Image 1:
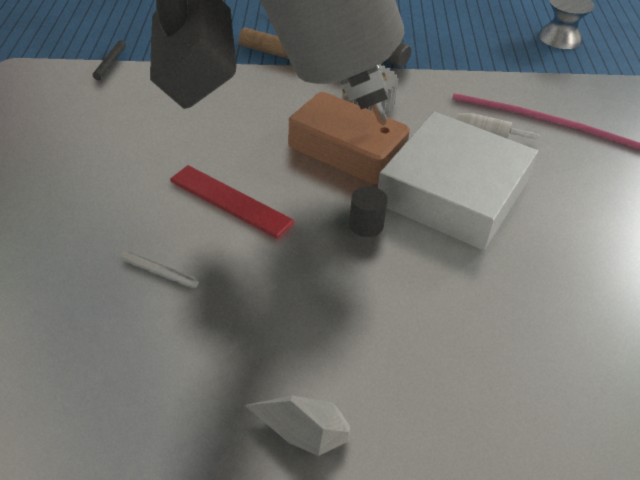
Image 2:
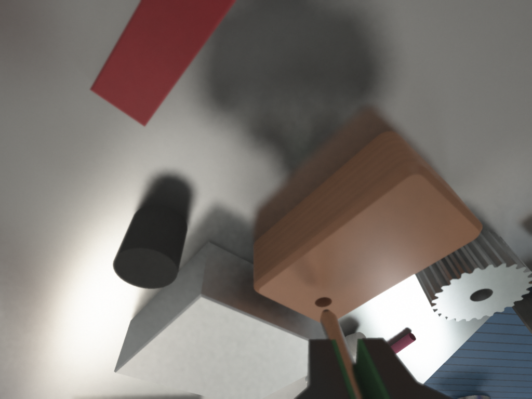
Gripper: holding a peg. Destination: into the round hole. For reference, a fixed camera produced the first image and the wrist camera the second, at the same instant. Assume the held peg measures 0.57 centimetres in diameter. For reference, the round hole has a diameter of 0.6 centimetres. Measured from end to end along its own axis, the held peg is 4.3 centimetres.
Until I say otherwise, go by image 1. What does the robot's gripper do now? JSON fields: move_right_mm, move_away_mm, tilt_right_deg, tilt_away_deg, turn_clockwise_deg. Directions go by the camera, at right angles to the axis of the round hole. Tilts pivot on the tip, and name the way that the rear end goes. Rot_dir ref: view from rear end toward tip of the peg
{"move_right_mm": 1.1, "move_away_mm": 0.4, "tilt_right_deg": 23, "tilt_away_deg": 8, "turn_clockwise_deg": 0}
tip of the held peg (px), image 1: (383, 123)
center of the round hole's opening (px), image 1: (384, 130)
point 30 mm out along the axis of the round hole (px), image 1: (390, 86)
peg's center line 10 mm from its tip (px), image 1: (378, 110)
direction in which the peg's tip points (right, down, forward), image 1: [0.36, 0.60, 0.71]
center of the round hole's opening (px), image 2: (323, 302)
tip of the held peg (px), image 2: (326, 313)
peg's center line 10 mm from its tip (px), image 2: (333, 333)
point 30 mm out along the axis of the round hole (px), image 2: (343, 397)
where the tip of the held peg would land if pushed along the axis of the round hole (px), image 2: (323, 300)
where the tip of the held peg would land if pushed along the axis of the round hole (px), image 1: (382, 130)
